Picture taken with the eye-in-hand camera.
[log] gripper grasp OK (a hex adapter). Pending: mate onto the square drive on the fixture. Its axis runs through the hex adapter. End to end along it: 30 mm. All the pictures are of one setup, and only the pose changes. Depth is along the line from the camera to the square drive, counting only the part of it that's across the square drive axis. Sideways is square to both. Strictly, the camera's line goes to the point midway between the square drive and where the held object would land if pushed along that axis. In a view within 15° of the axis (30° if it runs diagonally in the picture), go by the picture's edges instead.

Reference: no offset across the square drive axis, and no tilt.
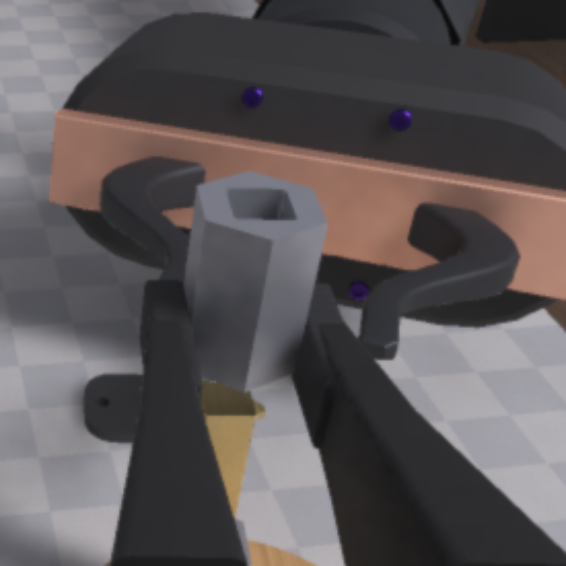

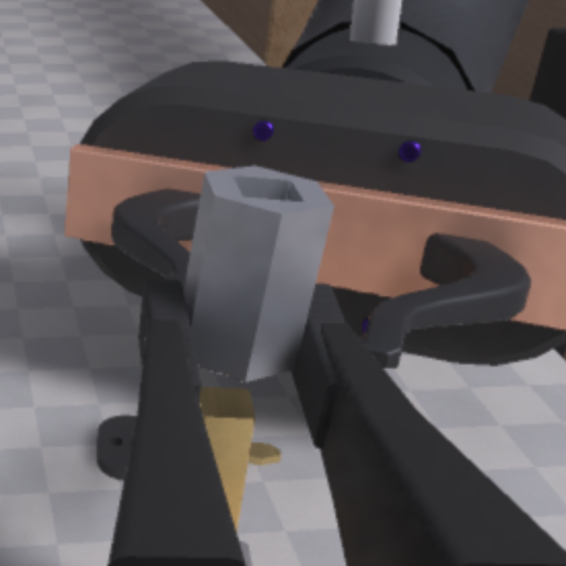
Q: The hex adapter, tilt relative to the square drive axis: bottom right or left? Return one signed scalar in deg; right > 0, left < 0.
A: -3

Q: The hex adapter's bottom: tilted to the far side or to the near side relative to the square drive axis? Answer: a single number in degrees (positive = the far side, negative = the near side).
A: -4

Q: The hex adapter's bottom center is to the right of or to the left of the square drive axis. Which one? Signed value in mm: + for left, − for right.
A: -0.1

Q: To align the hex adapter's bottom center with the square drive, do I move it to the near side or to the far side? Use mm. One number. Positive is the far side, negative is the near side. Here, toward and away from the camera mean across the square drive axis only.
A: 0.1
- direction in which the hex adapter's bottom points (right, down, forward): [-0.09, 0.88, 0.46]

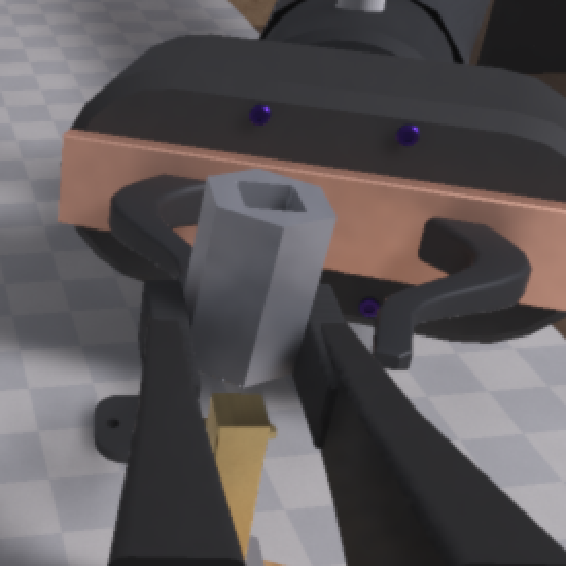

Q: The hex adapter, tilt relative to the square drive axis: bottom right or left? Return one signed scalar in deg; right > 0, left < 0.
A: -4

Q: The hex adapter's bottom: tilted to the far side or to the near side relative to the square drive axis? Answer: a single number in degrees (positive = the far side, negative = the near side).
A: -3

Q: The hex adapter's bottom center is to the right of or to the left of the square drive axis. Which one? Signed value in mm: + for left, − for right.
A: 2.8

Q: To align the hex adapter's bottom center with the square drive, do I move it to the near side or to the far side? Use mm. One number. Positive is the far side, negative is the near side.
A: -0.8
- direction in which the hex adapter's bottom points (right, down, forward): [-0.10, 0.84, 0.53]

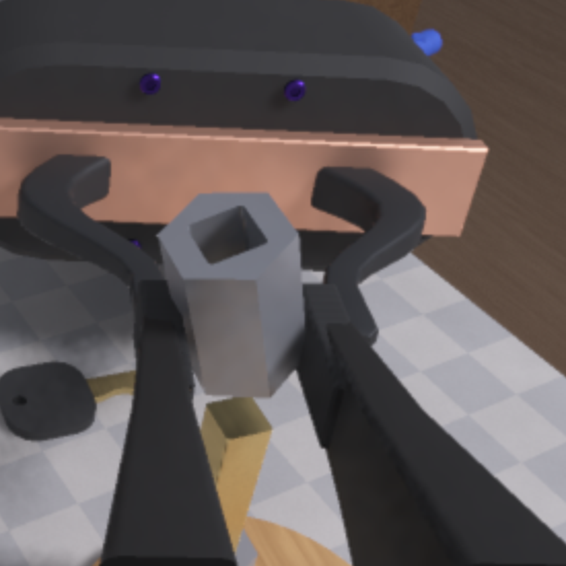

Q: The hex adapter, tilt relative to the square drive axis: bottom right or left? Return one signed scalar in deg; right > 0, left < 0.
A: 13

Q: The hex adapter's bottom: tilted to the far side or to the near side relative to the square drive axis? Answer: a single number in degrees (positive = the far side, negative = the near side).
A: 12

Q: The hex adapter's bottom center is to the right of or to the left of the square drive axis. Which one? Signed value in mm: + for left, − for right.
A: 2.0

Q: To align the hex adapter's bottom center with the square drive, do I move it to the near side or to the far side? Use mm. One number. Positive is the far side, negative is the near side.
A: -2.6
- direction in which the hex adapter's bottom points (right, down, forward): [0.23, 0.65, 0.72]

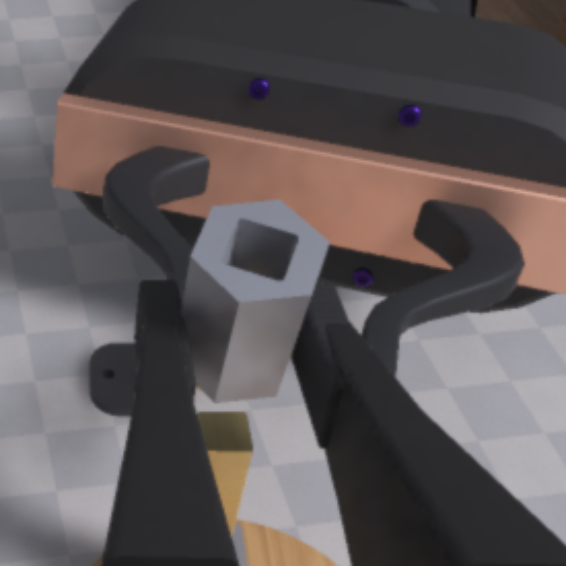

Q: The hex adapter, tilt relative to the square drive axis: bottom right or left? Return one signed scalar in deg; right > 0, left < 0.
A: -2

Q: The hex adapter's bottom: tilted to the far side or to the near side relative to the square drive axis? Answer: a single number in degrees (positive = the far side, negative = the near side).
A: 11

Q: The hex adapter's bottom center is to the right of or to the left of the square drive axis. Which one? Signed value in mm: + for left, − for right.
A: 1.3

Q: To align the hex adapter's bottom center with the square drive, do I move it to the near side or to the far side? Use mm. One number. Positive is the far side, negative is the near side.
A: -4.3
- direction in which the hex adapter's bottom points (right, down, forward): [0.02, 0.57, 0.82]

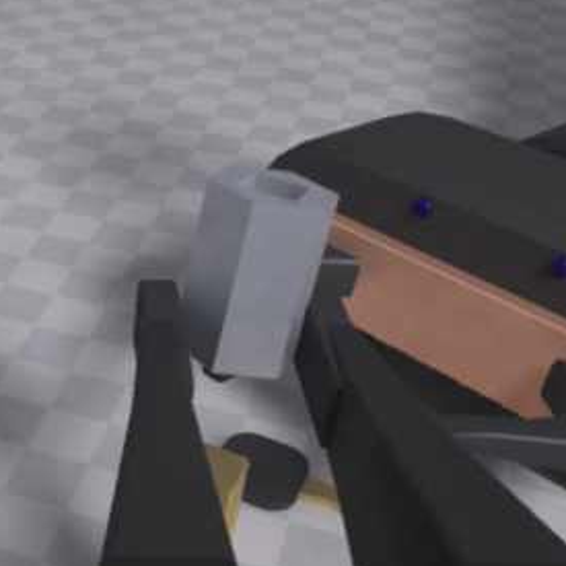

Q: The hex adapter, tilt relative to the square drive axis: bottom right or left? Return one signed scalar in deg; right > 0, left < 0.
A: -4

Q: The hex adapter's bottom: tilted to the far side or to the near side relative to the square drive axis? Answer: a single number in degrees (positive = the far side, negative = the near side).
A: -11

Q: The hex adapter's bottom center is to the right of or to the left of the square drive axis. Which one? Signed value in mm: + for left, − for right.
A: 1.1

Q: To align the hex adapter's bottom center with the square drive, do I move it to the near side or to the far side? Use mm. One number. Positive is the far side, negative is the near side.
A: 4.0
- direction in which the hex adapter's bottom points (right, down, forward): [-0.14, 0.89, 0.43]

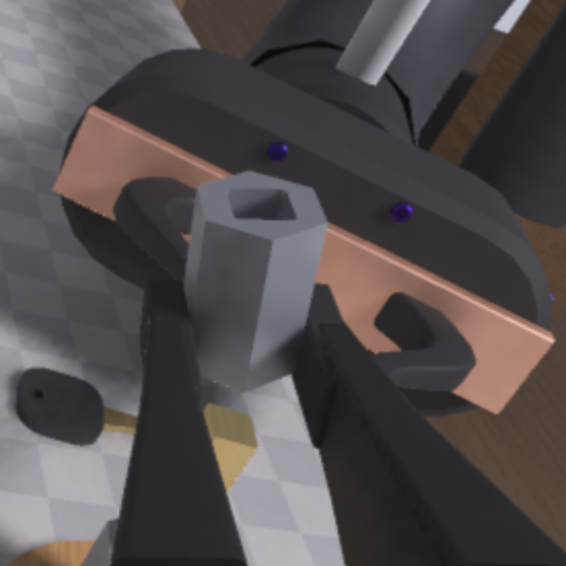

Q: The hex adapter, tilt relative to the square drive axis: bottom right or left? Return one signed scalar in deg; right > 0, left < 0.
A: 17

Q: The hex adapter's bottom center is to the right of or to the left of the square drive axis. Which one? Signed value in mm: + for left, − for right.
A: 6.7

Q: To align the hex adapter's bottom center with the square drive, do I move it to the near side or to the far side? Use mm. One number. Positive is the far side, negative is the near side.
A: 7.8
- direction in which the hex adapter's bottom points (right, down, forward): [-0.02, 0.81, 0.59]

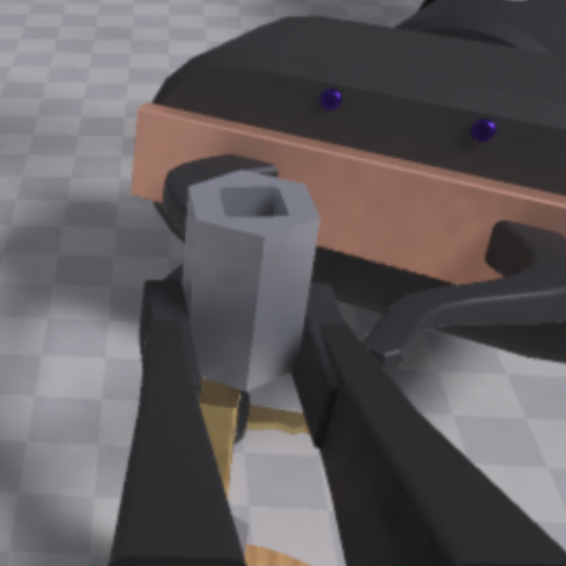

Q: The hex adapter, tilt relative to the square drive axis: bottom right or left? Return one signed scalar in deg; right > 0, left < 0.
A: 0

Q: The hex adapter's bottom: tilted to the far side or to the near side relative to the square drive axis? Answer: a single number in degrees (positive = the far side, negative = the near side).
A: 0

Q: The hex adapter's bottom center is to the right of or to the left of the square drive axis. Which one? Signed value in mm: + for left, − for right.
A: -3.4

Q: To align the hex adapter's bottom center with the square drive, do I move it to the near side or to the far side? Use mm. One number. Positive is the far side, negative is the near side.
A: -0.8
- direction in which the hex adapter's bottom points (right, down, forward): [0.03, 0.82, 0.58]
